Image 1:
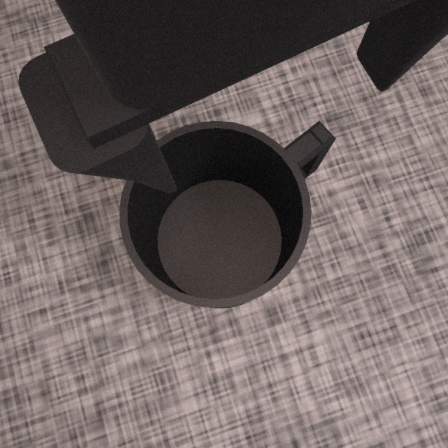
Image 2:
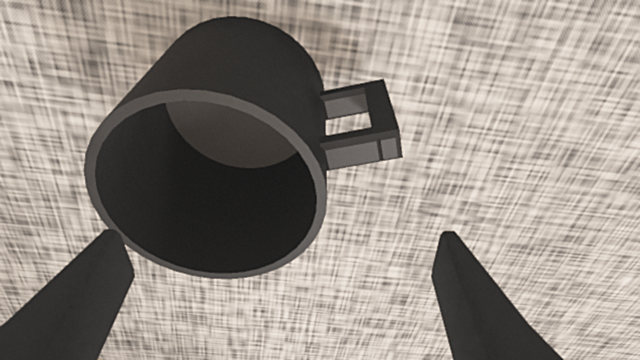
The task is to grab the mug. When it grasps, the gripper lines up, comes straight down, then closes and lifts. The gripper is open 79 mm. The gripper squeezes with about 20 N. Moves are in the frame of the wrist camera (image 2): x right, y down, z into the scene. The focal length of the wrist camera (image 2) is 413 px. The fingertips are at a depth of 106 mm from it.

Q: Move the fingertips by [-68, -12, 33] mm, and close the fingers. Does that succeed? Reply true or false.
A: false

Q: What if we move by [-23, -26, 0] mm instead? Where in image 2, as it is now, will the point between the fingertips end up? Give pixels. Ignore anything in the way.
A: [193, 153]

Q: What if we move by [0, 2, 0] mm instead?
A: [281, 261]
